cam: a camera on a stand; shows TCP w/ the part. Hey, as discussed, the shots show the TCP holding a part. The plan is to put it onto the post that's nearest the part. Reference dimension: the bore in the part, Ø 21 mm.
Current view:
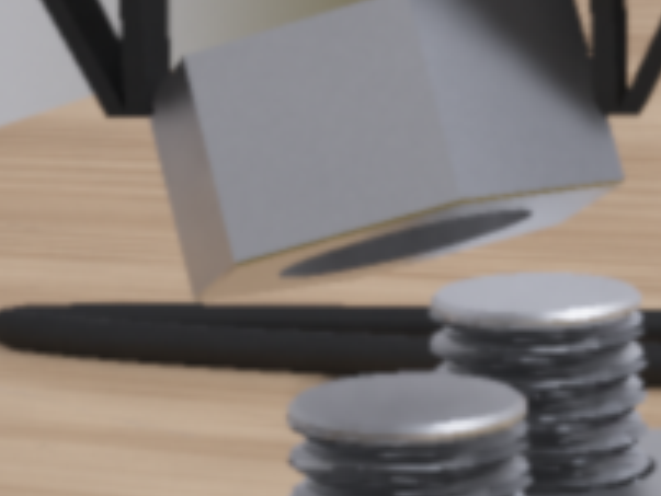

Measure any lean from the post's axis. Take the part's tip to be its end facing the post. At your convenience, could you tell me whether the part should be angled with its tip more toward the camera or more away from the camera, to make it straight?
Away

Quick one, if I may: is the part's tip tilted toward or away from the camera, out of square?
Toward

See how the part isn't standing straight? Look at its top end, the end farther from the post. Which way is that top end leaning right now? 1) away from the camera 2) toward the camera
1

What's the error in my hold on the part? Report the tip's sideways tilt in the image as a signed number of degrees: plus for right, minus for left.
12°

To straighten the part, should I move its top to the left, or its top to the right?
Top to the right

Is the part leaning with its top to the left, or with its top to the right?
Top to the left
